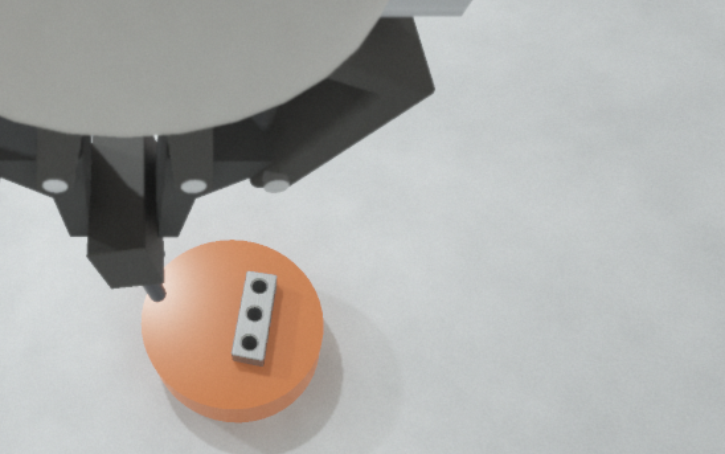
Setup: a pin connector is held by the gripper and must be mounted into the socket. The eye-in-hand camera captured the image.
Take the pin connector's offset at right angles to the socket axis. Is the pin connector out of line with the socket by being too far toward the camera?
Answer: Yes
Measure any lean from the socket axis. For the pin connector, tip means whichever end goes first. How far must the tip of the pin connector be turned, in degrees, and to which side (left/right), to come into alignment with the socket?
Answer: 4 degrees, left
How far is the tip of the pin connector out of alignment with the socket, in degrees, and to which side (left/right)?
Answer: 4 degrees, right
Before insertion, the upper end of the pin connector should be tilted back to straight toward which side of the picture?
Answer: Right
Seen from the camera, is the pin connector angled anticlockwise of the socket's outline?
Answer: Yes
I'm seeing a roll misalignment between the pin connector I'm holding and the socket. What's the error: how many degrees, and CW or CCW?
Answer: 15° CCW
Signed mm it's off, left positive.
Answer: 27 mm
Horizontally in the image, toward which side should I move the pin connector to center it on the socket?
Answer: The right.
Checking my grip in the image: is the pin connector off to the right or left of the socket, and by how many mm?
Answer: Left, 27 mm
